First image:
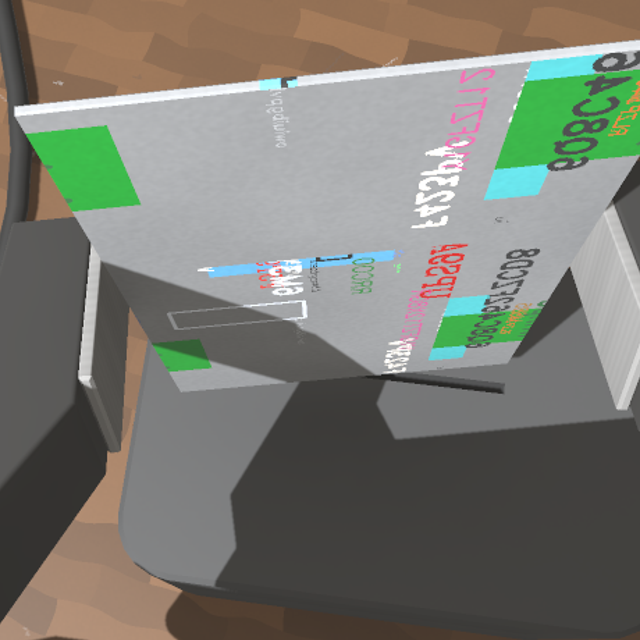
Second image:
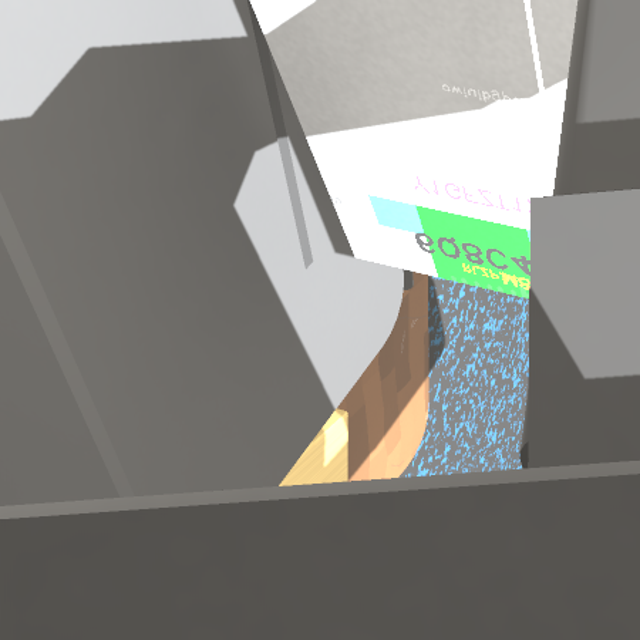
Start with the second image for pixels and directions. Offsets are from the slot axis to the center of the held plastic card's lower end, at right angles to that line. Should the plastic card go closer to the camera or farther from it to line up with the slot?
Farther
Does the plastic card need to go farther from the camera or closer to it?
Farther from the camera, by 2 mm.
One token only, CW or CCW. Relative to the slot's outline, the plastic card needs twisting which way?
CW
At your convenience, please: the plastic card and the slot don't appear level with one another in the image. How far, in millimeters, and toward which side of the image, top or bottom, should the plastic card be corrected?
Toward the top, 1 mm
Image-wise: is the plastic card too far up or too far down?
Too far down
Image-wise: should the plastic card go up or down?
Up
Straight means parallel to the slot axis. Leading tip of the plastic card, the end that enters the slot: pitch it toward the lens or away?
Toward the lens
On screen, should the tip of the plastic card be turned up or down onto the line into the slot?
up
